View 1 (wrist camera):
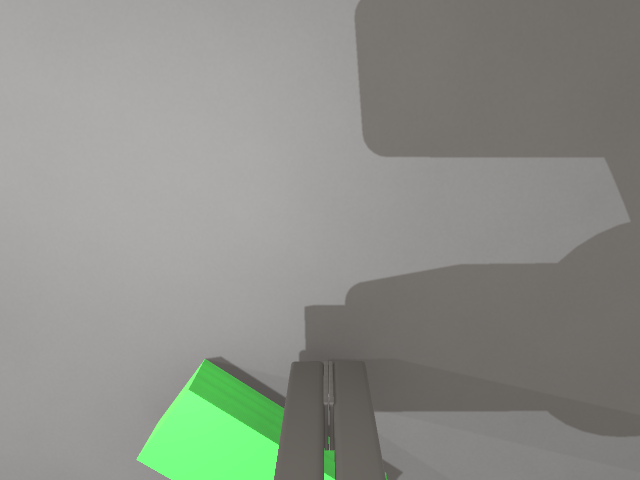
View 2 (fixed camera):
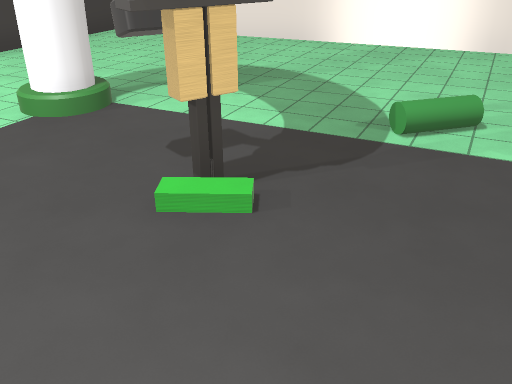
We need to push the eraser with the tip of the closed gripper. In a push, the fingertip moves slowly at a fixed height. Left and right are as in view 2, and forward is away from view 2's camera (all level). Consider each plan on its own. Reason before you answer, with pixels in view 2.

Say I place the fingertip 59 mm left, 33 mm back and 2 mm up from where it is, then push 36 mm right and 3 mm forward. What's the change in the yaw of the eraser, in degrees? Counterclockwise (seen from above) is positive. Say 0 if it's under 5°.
Center of mass: [206, 194]
Path: [106, 198] to [166, 195]
Looking along the push, its line passes 1 mm right of the center of mass.
That leaves almost no lever to turn it.
Answer: 0

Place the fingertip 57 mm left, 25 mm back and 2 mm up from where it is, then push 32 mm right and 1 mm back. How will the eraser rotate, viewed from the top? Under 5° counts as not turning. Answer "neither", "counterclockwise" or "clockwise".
Center of mass: [206, 194]
Path: [113, 193] to [164, 193]
The line of the push goes through the center of mass.
That leaves almost no lever to turn it.
Answer: neither

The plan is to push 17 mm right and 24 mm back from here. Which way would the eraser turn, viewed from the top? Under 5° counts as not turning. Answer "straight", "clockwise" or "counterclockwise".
Center of mass: [206, 194]
Path: [208, 178] to [232, 194]
Looking along the push, its line passes 15 mm left of the center of mass.
Pushing on the left turns it clockwise.
Answer: clockwise
